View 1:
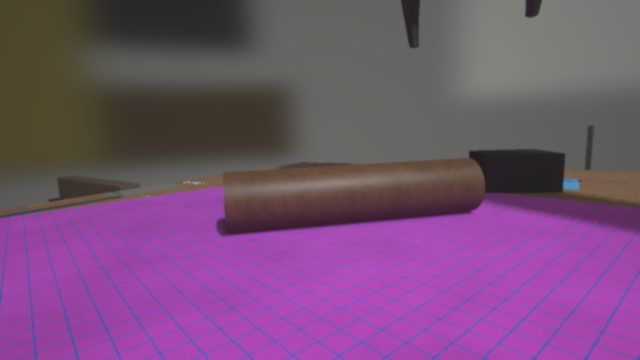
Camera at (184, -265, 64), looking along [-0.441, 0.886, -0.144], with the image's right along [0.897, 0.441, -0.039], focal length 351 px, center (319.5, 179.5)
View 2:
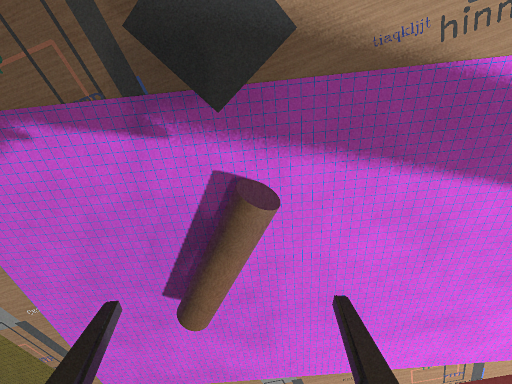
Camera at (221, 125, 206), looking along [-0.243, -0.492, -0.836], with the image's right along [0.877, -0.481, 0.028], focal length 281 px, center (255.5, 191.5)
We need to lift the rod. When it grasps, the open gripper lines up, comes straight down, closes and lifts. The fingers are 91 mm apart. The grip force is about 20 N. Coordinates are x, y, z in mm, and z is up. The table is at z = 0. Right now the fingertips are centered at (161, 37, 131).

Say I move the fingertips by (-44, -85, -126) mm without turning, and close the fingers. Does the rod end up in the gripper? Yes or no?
Yes

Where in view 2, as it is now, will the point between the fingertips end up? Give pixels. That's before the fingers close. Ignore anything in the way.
(242, 250)

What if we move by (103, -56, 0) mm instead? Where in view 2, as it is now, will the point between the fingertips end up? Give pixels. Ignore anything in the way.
(495, 294)

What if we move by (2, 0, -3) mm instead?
(232, 295)

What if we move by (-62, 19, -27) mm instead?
(112, 275)

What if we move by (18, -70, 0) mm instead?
(324, 360)

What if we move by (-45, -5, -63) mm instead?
(179, 244)

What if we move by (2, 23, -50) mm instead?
(213, 197)

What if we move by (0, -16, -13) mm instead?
(246, 296)

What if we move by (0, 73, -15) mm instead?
(119, 152)
